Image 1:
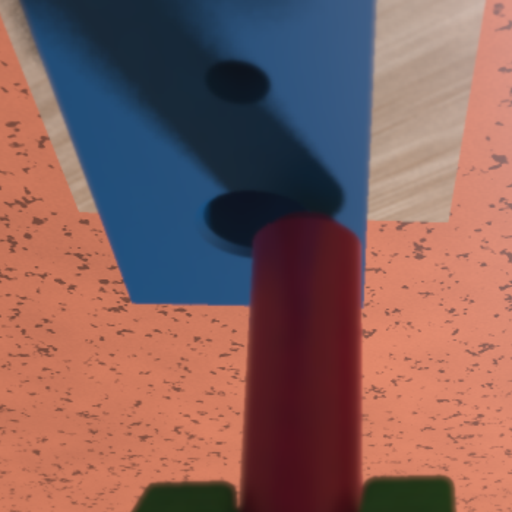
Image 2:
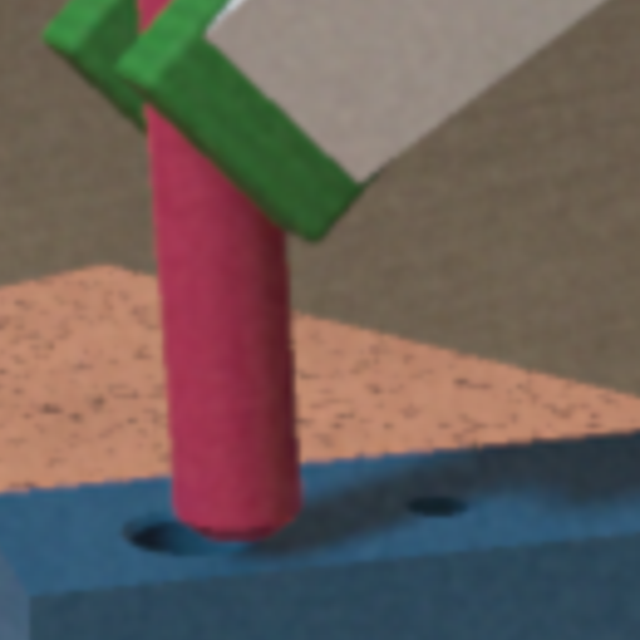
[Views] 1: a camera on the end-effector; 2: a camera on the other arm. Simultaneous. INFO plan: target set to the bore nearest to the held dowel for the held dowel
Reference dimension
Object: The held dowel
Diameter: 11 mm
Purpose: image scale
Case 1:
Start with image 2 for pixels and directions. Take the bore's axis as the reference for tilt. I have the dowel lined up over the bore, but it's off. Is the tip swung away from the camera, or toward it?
Away from the camera.

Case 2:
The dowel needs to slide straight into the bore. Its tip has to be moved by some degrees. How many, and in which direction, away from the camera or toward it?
1.8 degrees, toward the camera.

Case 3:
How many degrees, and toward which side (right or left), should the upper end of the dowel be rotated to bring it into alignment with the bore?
2.3° to the right

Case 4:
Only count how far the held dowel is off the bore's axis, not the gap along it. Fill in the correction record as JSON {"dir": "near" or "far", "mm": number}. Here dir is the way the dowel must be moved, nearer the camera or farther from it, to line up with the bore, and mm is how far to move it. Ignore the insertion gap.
{"dir": "far", "mm": 5}
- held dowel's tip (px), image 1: (307, 229)
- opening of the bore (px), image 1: (256, 226)
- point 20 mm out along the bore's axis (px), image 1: (242, 399)
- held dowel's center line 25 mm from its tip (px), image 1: (302, 463)
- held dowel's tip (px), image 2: (239, 527)
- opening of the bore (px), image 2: (194, 531)
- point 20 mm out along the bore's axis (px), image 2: (189, 310)
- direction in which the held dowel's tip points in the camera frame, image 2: [0.09, 0.96, 0.25]
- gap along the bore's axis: 2 mm
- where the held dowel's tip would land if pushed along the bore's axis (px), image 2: (239, 548)
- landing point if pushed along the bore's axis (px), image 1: (308, 214)

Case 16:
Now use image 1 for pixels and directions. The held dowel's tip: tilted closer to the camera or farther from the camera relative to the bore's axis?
closer

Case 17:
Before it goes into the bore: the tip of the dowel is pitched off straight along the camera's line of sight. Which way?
Toward the lens
